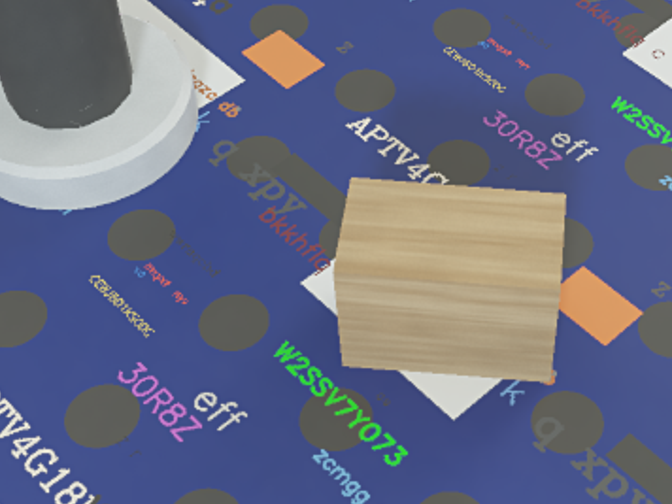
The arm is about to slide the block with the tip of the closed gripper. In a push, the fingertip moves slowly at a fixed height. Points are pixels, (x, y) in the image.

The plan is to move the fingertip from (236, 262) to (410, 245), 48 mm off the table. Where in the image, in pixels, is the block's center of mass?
(452, 281)

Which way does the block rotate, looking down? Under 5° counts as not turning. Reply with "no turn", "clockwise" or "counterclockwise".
no turn
